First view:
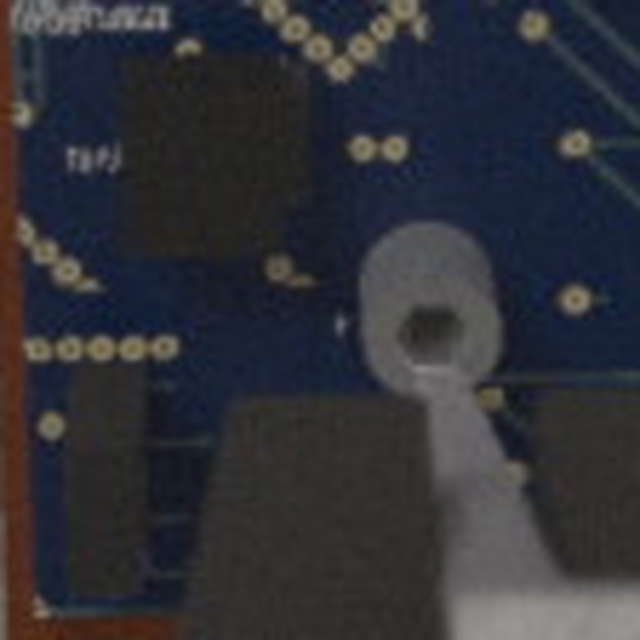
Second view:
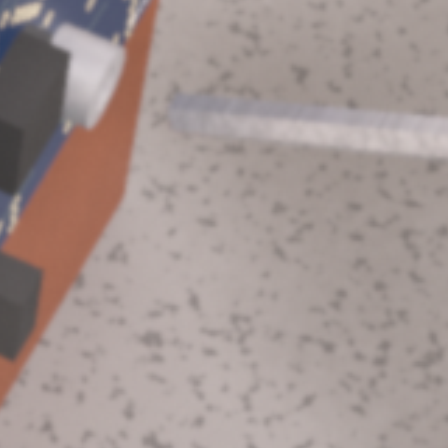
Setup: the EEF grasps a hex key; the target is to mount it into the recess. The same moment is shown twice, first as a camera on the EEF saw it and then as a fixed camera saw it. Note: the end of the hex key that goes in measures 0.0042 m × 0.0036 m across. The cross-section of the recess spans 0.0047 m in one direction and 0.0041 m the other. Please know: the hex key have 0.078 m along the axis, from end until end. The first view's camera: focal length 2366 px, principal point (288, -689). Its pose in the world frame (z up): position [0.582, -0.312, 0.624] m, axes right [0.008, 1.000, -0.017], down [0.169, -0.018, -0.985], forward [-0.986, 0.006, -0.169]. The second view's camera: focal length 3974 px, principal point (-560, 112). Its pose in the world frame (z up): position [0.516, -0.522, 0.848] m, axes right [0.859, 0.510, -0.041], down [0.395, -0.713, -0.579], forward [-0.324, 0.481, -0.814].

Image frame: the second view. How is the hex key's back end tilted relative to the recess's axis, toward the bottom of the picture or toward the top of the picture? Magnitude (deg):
up, 15°
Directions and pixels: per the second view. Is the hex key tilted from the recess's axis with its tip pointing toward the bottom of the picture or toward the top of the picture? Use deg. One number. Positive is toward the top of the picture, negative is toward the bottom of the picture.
-15
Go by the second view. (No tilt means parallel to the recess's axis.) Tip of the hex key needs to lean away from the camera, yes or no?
No
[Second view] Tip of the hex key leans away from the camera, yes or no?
Yes
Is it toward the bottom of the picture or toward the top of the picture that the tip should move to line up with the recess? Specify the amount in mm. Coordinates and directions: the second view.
down, 0.5 mm
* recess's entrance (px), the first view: (432, 338)
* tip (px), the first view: (442, 400)
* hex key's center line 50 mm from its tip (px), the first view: (483, 527)
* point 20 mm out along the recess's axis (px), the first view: (457, 558)
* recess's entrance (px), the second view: (105, 88)
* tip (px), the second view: (176, 113)
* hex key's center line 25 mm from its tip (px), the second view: (408, 136)
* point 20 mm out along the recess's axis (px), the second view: (299, 171)
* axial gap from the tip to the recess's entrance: 7.3 mm
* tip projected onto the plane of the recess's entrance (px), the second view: (106, 83)
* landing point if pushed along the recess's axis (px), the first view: (433, 327)
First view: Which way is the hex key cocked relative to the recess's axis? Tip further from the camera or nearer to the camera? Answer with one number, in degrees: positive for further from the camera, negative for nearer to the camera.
29
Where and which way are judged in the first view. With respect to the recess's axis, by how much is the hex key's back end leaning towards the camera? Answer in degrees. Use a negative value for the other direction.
29
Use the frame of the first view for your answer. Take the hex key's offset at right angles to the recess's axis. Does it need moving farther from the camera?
Yes.
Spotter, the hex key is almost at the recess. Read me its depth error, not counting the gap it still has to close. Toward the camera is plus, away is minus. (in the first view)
+0.7 mm
